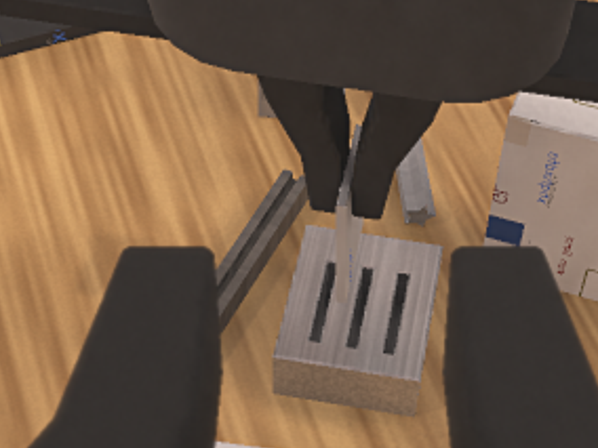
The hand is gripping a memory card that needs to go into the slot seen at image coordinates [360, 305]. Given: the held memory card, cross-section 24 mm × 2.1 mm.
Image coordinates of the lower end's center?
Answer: (350, 262)

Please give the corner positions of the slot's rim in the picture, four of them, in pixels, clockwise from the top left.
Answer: (363, 265), (373, 267), (356, 347), (346, 345)

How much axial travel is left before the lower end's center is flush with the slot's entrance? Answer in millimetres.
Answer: 12.9 mm

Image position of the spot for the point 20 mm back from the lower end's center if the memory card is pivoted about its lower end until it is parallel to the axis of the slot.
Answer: (354, 203)

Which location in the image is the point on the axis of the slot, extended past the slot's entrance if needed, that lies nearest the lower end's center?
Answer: (363, 270)

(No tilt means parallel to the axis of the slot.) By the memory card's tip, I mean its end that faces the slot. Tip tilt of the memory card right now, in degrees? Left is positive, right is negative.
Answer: -2°

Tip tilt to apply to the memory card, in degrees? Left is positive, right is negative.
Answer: +2°

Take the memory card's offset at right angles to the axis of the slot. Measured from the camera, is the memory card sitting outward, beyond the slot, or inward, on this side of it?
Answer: Outward

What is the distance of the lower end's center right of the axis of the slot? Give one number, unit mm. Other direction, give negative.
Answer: -3.1

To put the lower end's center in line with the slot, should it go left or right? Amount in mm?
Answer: 3.1 mm right
